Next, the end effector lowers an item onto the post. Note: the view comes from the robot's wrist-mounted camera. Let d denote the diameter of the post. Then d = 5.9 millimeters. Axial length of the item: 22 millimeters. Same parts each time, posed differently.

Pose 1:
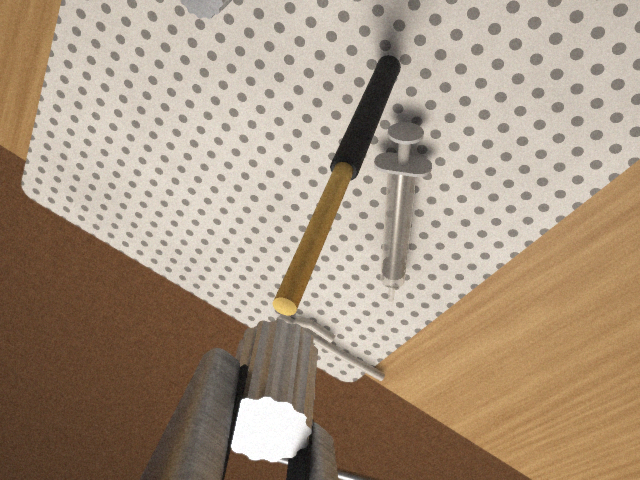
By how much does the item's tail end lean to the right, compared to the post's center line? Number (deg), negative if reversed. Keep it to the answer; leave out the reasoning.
9
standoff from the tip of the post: 12.2 mm

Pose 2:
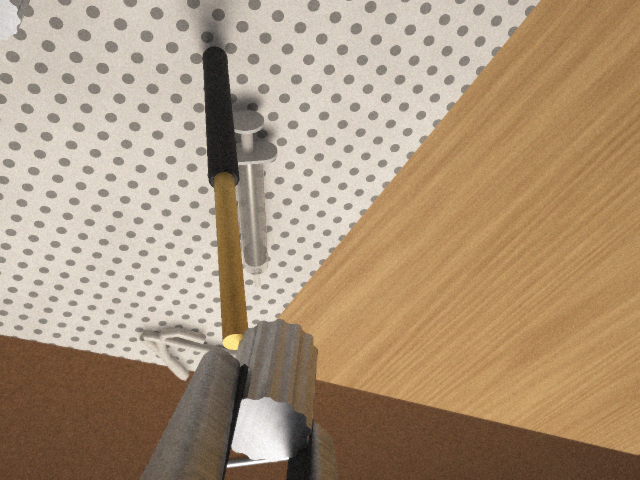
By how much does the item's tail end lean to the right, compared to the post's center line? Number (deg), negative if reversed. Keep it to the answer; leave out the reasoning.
-12
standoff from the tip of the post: 4.4 mm

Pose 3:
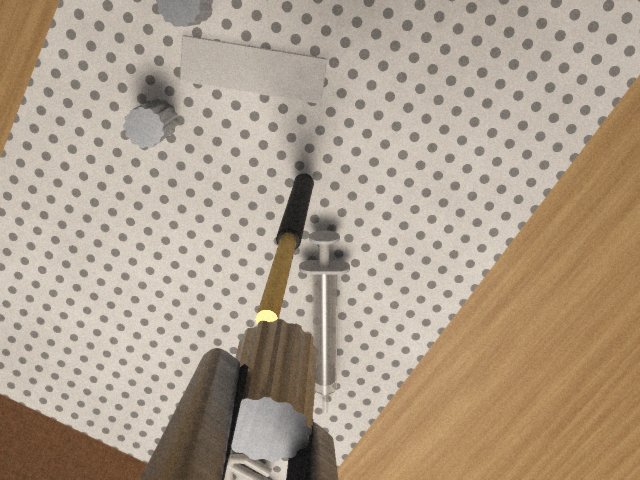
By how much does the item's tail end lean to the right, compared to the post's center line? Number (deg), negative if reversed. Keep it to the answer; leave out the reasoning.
2
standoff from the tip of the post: 26.5 mm

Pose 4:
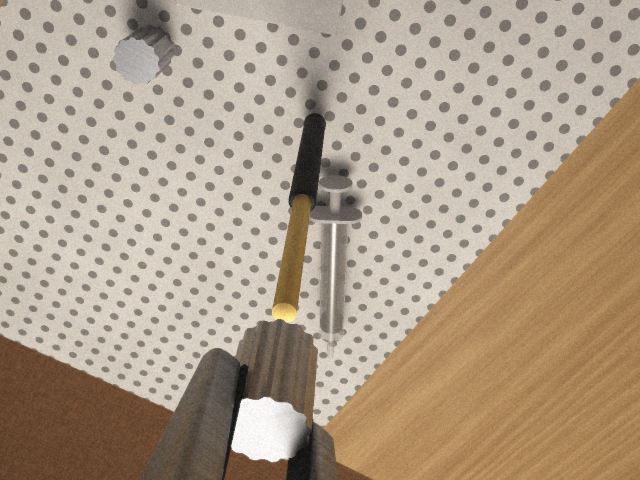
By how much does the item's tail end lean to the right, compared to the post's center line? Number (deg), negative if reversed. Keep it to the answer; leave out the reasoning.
0
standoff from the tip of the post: 13.0 mm
